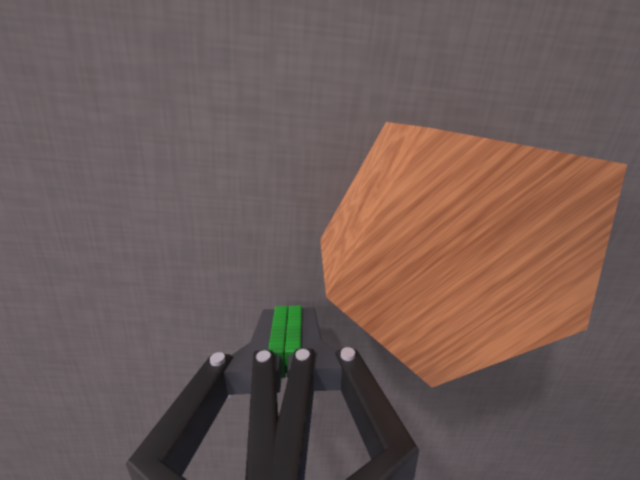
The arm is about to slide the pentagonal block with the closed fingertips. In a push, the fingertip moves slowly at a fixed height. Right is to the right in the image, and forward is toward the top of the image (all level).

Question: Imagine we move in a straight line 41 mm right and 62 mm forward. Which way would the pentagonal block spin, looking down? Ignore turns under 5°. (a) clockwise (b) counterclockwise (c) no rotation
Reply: a

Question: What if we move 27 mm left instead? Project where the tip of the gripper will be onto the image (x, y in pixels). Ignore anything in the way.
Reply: (227, 319)
